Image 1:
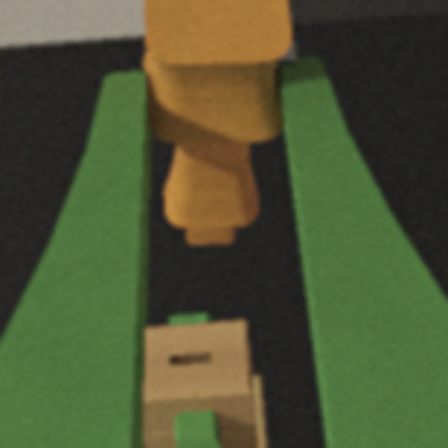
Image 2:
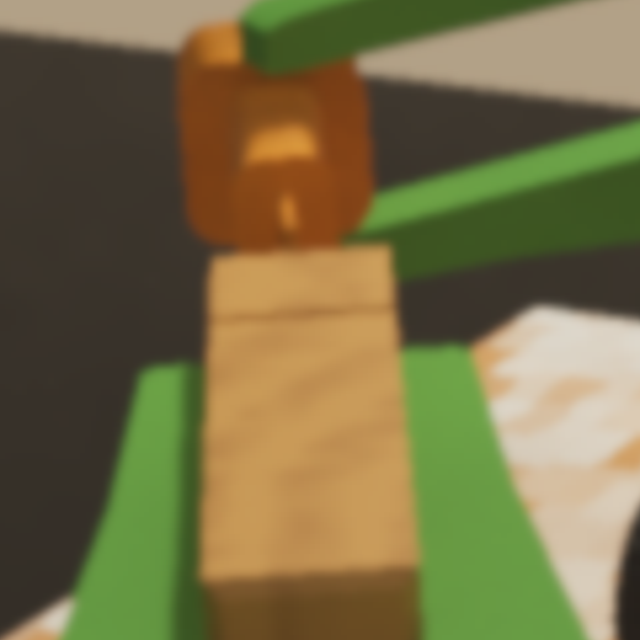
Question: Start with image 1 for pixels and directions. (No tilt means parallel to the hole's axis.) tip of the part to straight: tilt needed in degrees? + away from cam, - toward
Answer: +2°
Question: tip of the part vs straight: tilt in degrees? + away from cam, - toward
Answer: -2°
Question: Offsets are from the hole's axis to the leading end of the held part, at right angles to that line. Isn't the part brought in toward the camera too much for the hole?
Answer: No
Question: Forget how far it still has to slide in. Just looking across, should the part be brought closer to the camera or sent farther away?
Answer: closer
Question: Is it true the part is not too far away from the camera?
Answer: No
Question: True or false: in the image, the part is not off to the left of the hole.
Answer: True
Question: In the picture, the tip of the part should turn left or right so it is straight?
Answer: right
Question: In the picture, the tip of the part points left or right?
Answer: left
